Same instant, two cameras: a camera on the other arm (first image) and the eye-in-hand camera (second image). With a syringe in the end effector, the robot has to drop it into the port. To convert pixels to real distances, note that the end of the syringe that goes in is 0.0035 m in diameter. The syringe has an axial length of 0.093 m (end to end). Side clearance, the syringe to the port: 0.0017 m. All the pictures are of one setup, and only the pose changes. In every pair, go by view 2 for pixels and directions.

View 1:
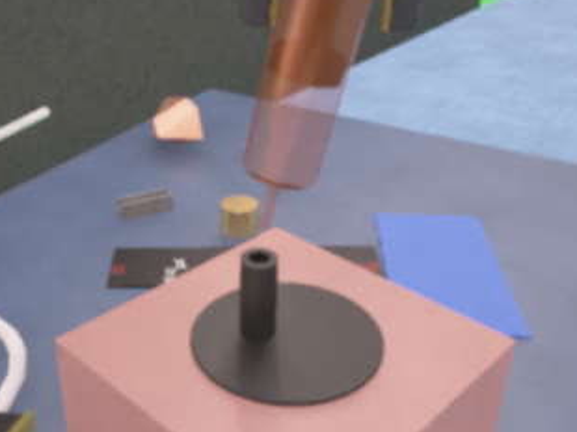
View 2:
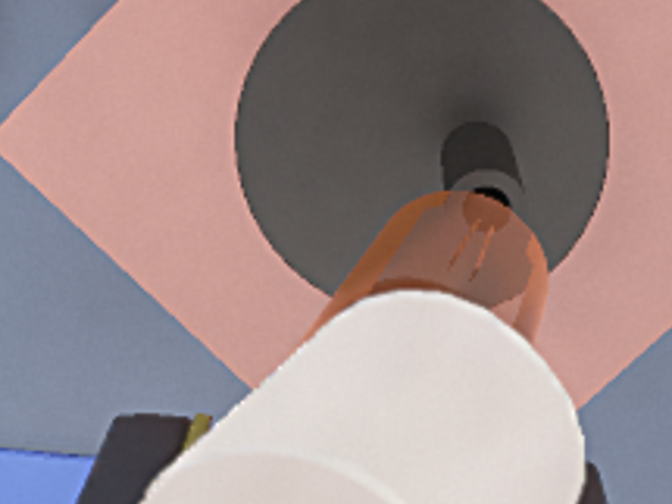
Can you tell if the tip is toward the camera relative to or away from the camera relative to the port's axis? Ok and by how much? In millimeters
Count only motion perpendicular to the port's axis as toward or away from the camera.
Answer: toward, 1 mm
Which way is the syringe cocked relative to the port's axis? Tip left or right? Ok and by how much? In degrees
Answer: right, 11°
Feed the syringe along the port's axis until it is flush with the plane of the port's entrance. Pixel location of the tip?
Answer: (478, 205)
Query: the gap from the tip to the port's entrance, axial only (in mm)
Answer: 10 mm

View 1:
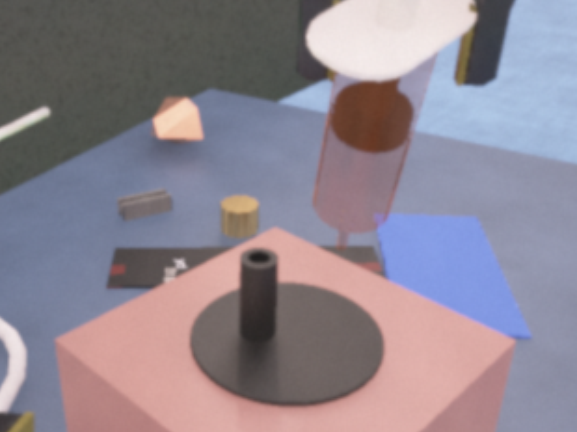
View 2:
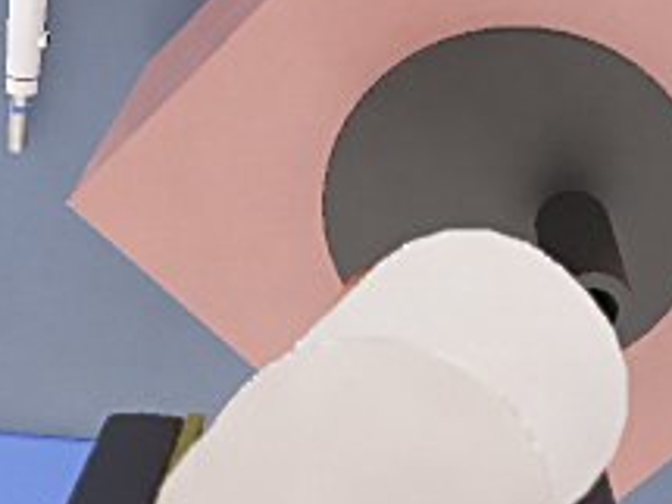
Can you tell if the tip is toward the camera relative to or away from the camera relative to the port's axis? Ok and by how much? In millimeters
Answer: toward, 4 mm
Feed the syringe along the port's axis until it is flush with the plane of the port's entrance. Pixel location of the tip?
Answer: (419, 300)
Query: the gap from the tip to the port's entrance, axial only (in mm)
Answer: 5 mm

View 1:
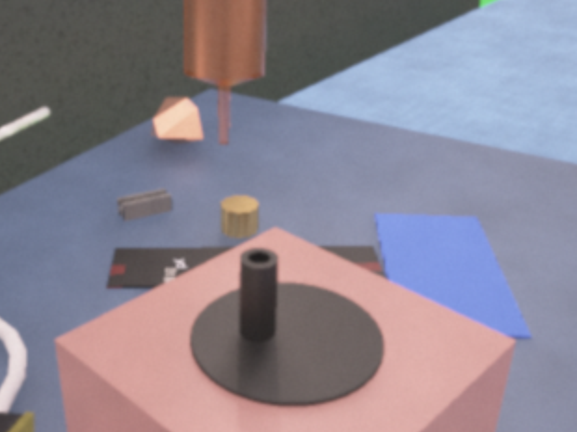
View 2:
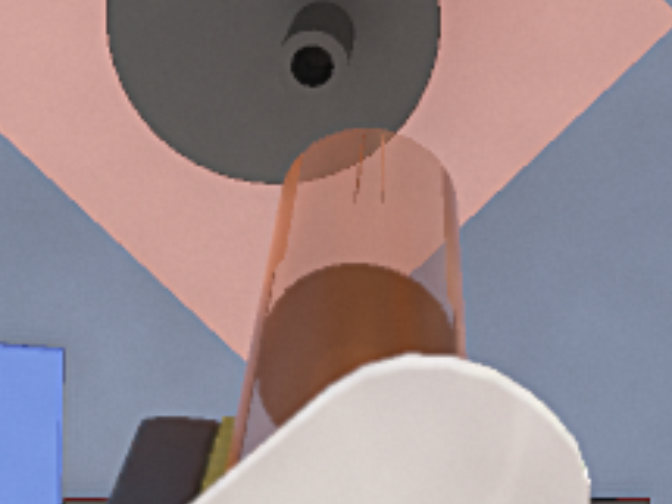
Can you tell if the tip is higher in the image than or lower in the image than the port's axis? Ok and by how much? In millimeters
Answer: lower, 2 mm
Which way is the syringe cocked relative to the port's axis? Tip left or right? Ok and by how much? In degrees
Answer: 0°
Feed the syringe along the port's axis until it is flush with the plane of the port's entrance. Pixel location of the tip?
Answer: (378, 78)
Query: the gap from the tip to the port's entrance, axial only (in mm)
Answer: 36 mm

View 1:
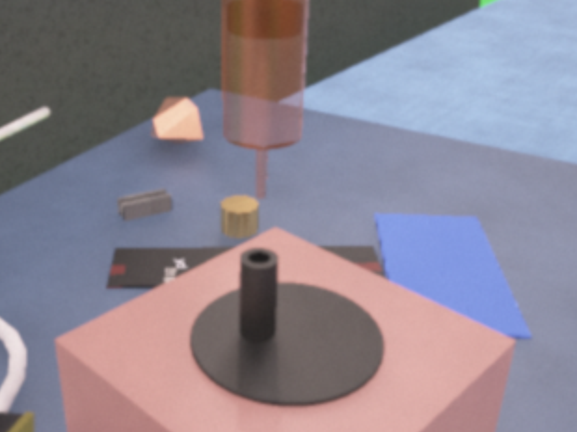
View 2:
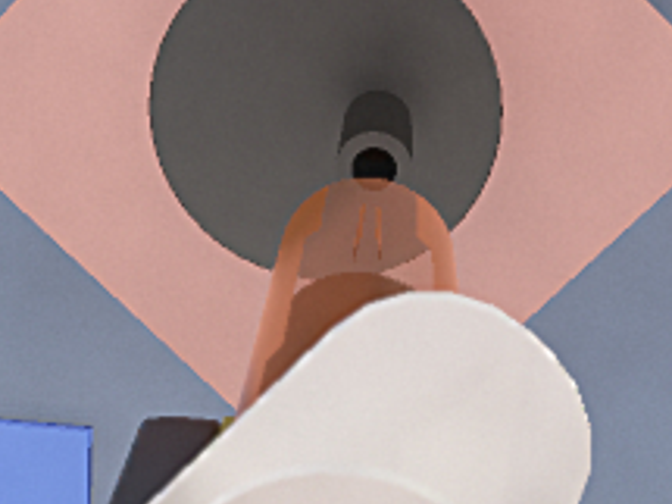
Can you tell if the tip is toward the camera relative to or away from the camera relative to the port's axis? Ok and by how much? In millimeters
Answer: 0 mm
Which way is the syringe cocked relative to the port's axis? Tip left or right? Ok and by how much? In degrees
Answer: 0°
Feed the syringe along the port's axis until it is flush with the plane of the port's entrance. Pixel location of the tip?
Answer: (374, 169)
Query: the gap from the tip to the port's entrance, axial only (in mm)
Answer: 20 mm
